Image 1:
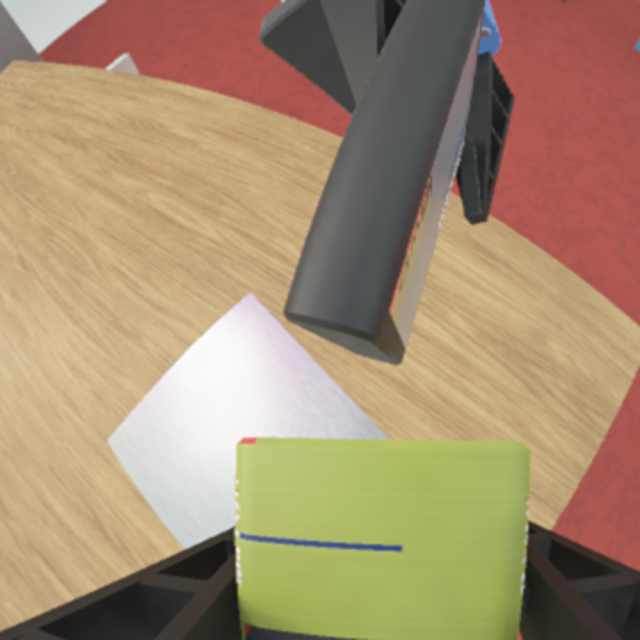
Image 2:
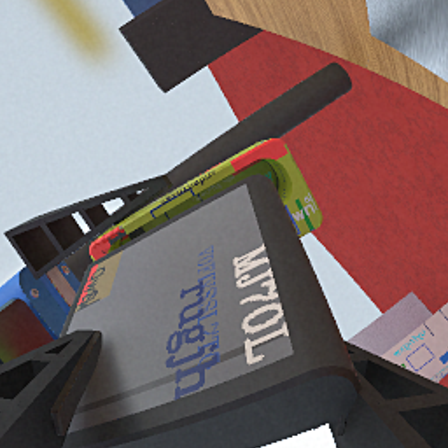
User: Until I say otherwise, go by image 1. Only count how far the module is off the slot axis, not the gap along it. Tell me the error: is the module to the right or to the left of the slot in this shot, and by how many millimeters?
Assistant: To the left, 3.1 millimeters

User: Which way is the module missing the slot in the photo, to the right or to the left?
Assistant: It's missing it to the left.

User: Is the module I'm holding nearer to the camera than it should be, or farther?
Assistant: It's nearer than it should be.

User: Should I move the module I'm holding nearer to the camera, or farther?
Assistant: I should move it farther.

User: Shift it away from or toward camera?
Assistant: Away

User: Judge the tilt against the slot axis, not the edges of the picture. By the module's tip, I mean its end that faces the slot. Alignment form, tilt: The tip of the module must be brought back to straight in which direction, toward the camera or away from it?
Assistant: The tip must be brought back 11° toward the camera.

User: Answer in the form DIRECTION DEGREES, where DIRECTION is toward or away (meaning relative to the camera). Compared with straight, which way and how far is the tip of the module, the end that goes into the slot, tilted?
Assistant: away 11

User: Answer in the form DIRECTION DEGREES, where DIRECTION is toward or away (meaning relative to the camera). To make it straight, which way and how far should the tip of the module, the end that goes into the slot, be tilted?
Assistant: toward 11

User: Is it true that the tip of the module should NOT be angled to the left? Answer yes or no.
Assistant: yes

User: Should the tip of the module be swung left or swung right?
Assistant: It should be swung right.

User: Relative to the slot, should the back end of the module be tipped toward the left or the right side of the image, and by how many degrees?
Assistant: Toward the left side, 14 degrees
